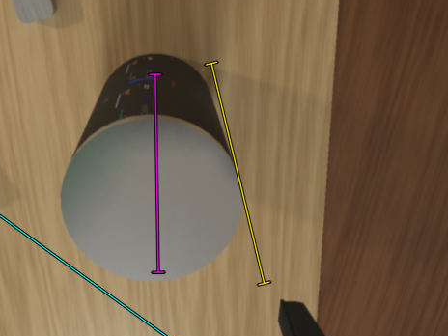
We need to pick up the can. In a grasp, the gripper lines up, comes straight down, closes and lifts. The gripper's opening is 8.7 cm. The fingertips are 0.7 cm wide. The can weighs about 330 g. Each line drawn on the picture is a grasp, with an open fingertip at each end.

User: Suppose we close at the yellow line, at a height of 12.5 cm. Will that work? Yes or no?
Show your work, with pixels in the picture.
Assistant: Open fingertips: (211, 63) and (264, 283)
Way in: clear.
Between the pads: nothing. They close 0.3 cm short of it.
Answer: No
